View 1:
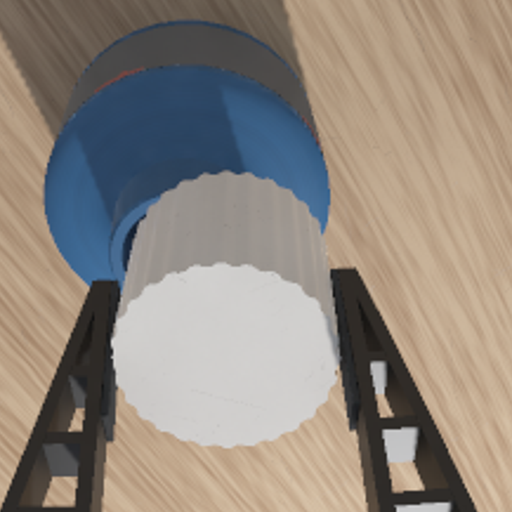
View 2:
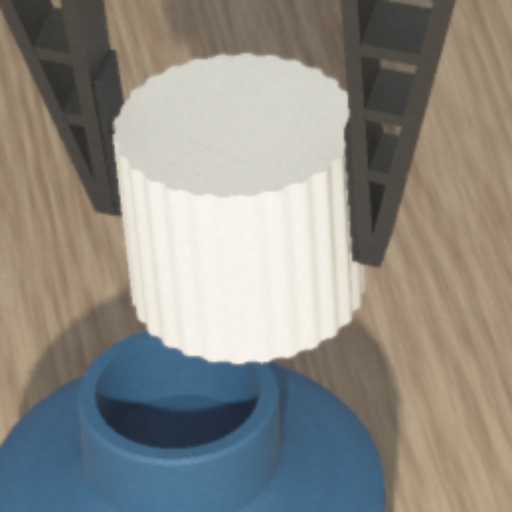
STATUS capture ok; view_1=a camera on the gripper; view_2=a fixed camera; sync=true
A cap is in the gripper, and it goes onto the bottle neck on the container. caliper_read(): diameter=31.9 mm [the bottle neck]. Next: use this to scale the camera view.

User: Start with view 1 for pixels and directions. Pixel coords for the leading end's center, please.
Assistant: (229, 259)
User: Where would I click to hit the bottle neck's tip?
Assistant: (184, 257)
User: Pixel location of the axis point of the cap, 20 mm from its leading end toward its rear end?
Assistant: (226, 320)
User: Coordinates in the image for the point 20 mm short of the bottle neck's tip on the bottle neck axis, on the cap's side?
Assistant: (181, 314)
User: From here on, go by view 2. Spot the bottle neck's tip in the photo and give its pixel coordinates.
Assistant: (177, 390)
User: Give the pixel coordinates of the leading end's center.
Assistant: (248, 287)
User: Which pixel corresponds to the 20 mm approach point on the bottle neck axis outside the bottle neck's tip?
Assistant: (170, 297)
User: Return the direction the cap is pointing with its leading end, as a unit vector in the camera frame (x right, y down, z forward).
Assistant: [-0.01, 0.75, 0.66]
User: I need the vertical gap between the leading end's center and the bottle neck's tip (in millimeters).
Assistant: 16.2
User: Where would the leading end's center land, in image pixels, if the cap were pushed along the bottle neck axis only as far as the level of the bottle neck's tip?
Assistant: (252, 362)
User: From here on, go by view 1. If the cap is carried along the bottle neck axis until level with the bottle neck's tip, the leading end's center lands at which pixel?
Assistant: (227, 216)
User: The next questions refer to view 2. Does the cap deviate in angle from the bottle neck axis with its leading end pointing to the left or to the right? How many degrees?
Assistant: 1 deg right
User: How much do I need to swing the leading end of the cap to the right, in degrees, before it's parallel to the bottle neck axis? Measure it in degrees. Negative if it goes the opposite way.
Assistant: -1
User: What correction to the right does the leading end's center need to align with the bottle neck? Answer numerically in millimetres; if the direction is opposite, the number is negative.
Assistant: -12.1
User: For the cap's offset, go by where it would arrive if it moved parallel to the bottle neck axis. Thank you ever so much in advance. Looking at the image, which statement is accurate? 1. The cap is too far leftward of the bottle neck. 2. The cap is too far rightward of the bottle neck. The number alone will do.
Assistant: 2
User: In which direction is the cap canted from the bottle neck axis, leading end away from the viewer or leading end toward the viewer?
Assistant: Toward
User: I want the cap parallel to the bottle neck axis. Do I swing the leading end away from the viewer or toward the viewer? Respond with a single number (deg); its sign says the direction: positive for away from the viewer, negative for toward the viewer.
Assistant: 3
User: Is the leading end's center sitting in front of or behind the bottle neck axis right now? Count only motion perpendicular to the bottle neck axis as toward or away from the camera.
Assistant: Behind
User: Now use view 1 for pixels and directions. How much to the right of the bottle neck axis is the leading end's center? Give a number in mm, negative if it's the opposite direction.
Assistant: 8.9
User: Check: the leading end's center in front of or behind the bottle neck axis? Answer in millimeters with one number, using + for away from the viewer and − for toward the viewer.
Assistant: -10.0
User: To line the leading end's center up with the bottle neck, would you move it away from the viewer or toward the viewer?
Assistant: Away
